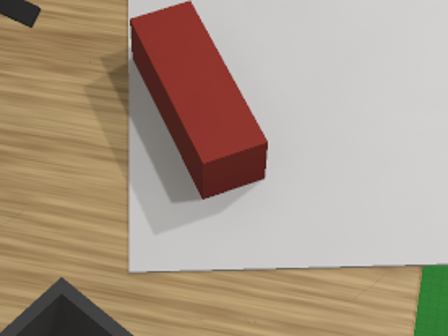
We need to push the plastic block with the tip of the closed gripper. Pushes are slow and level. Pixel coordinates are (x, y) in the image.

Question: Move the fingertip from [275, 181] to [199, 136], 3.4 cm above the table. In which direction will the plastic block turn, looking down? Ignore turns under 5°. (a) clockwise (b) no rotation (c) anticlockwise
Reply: a

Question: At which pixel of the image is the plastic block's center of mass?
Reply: [196, 97]

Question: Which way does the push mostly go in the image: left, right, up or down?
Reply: left
